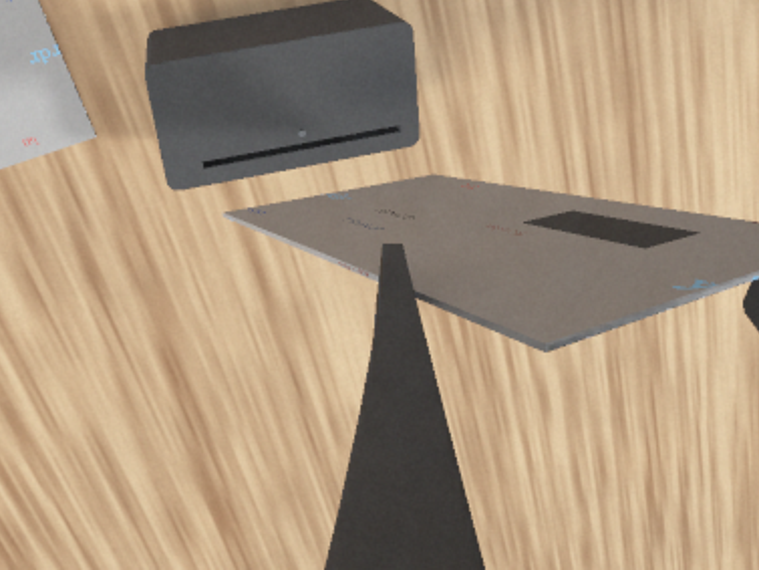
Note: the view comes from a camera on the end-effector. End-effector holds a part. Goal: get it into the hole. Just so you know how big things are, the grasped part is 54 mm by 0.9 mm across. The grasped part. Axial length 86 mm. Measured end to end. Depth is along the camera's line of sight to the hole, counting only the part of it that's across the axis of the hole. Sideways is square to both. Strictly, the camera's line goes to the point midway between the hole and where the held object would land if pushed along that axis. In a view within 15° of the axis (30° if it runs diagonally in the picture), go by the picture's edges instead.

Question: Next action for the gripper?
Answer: Swing the part's back end 23° left and 9° to the far side, pivoting on its tip. Twist it 7° counterclockwise, as seen from its back end. Shift the part 2 mm left and 3 mm to the far side. Then push it straight in.
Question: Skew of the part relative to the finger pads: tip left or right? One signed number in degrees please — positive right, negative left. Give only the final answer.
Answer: -25
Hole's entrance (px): (303, 146)
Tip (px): (335, 193)
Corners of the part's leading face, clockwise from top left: (228, 211), (428, 175), (428, 178), (228, 215)
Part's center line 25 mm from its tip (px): (401, 209)
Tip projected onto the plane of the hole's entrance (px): (304, 135)
